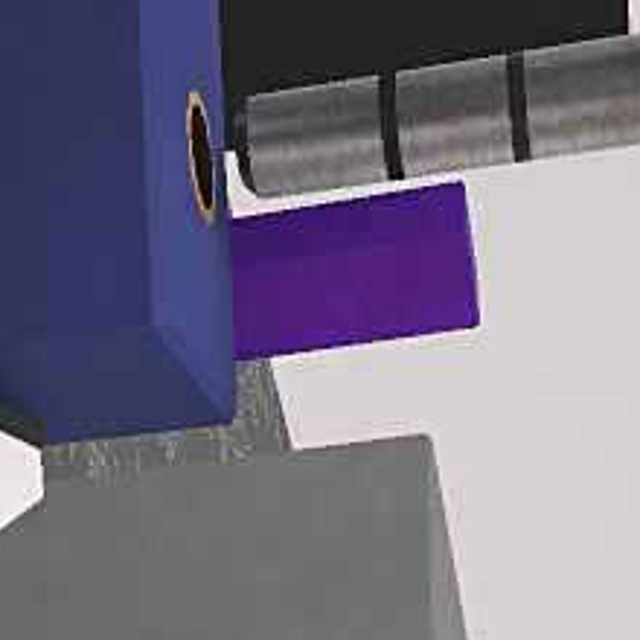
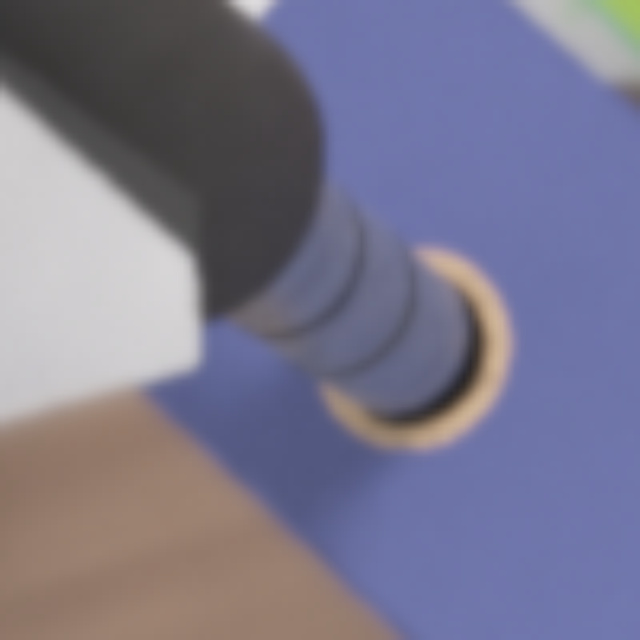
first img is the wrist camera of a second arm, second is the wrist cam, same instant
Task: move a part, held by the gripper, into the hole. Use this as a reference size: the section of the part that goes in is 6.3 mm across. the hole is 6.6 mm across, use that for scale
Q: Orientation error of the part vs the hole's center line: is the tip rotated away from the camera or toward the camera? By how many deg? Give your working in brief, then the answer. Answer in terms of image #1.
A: If it were straight, the part would be seen about 81° from end-on
It's seen about 81° from end-on
Its rear end leans 81 - 81 = 0°
Answer: 0°
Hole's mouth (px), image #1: [201, 157]
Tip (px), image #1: [241, 150]
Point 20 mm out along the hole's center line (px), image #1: [526, 106]
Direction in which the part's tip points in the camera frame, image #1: [-0.95, 0.07, 0.30]
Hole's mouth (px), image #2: [412, 350]
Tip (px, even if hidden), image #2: [396, 338]
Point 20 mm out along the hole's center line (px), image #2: [274, 248]
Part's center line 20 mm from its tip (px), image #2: [255, 231]
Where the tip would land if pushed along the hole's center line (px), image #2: [412, 350]
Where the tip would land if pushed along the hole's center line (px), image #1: [201, 157]
